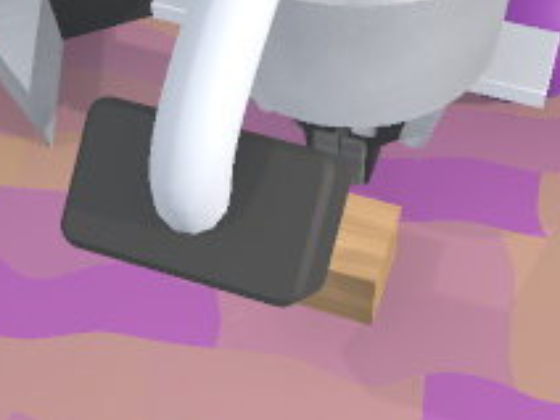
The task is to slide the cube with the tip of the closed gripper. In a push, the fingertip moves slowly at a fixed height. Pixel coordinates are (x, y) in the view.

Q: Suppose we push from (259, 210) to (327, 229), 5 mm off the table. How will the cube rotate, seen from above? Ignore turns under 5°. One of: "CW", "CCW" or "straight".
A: CW

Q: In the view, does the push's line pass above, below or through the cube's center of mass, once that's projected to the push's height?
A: Above it

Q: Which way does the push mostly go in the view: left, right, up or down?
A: right
